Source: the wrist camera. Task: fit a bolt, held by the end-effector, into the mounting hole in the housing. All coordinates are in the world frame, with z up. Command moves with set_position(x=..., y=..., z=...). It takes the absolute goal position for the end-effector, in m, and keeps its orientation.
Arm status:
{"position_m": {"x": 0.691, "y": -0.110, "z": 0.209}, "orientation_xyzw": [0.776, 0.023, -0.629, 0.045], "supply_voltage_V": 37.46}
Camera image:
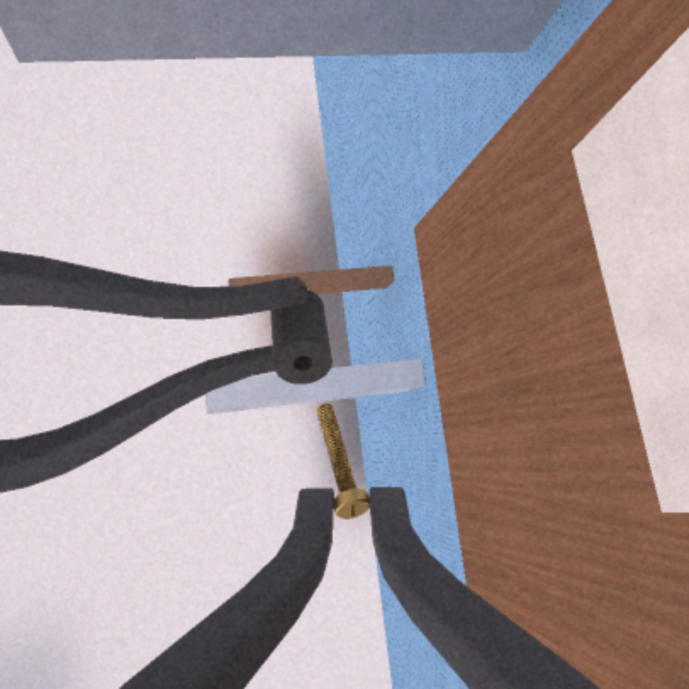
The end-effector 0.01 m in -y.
set_position(x=0.691, y=-0.120, z=0.209)
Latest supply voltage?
37.46 V
